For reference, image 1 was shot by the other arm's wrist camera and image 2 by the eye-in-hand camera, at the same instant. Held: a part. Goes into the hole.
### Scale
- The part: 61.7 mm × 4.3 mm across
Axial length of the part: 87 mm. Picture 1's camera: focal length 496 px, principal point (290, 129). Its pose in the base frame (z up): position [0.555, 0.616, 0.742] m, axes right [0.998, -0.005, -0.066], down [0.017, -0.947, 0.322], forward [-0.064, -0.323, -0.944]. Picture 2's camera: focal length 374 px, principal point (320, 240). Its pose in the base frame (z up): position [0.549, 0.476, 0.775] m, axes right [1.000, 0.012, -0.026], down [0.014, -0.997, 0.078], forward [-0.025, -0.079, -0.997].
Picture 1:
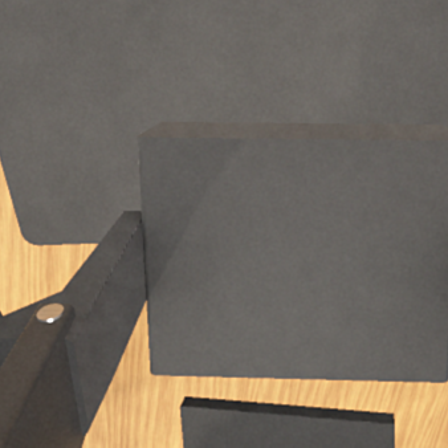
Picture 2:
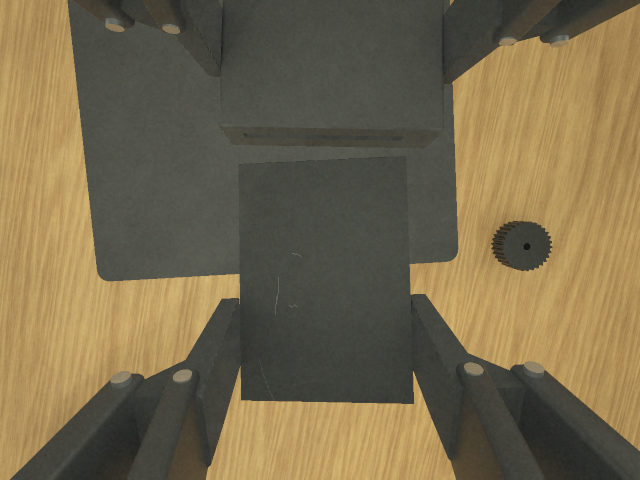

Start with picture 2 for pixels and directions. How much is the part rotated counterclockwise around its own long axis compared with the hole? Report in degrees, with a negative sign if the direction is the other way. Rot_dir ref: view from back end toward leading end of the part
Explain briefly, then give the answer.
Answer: Across its leading end, its midline runs from (240, 165) to (405, 157)
Matched to the hole, that would run from (237, 162) to (403, 159)
So it's rolled about 7° counterclockwise
So: +7
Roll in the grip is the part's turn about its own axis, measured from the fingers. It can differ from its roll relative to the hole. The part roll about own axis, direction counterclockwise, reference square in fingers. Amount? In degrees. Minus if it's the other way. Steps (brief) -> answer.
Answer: Across its leading end, its midline runs from (240, 165) to (405, 157)
Square in the fingers, that would run from (237, 162) to (403, 159)
So it's rolled about 7° counterclockwise
So: +7
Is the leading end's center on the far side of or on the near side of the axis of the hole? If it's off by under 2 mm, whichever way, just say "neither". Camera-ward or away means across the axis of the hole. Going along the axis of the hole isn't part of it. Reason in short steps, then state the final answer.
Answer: Picture 2: leading end at (320, 161), hole at (323, 137)
Picture 1: leading end at (284, 409), hole at (289, 356)
Let g be the gap along the axis, d the offset away from picture 2's camera, and s the offset to the right in picture 2
s ≈ -0.9 mm
In picture 2 it looks 8.7 mm out along the axis: 0.95 g + 0.33 d = 8.7
In picture 1 it looks 13.7 mm out along the axis: 0.82 g - 0.58 d + 0.02 s = 13.7
Solving: g = 11.7 mm, d = -7.2 mm
So: near side
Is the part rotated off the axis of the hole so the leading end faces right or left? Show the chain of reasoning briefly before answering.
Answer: Leading end at (320, 161)
50 mm back along its center line: (323, 296)
If it were straight, that would be at (318, 296)
The difference has a component of 5.0 px right
At about 2.75 px/mm, that's 5.0 / 2.75 = 1.8 mm
Its back end leans asin(1.8 / 50) = 2° that way, so its leading end points left
So: left
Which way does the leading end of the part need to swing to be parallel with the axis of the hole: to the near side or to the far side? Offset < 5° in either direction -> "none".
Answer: none
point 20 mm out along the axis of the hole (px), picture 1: (289, 415)
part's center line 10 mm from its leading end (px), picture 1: (286, 439)
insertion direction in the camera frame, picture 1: [0.00, -0.98, -0.19]
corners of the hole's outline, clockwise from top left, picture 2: (243, 133), (403, 136), (401, 140), (245, 137)
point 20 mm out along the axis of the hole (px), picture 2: (322, 187)
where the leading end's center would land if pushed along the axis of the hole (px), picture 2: (321, 130)
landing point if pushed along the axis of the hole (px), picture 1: (285, 372)
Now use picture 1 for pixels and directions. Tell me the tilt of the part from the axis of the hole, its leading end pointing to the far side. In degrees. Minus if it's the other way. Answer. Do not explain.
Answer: -1
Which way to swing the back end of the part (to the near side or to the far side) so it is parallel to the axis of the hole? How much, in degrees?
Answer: 1° to the near side
